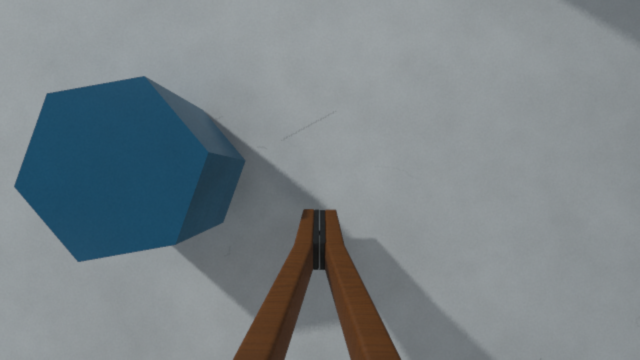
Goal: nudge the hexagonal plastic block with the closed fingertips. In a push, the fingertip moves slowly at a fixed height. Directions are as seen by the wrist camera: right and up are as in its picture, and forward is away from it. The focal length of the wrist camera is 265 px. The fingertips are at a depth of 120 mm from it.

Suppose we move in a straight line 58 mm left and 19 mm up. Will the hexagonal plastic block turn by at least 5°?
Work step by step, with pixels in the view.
The push goes from (319, 222) to (192, 181).
In the view, it goes mostly left.
The center of mass is at (152, 171). Projected to the push's height, it's at (167, 171).
The push's line passes through the center of mass.
Pushing left, through the center of mass, slides it with almost no turn.
Answer: No.
